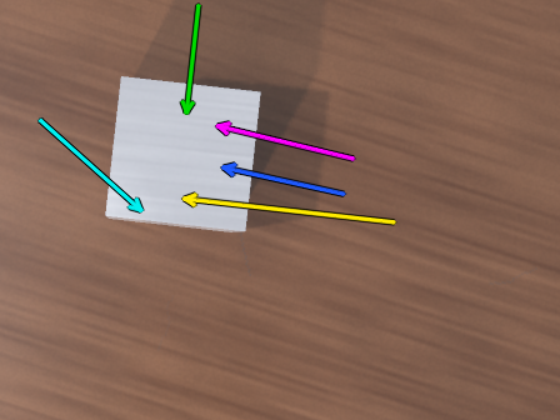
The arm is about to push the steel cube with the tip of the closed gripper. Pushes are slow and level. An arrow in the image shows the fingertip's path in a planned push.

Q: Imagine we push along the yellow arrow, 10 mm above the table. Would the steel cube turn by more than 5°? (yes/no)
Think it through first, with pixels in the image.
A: The push goes from [393, 222] to [184, 198].
In the image, it goes mostly left.
The center of mass is at [179, 159].
The push's line passes below the center of mass.
Pushing left, below the center of mass, turns it clockwise.
Answer: yes
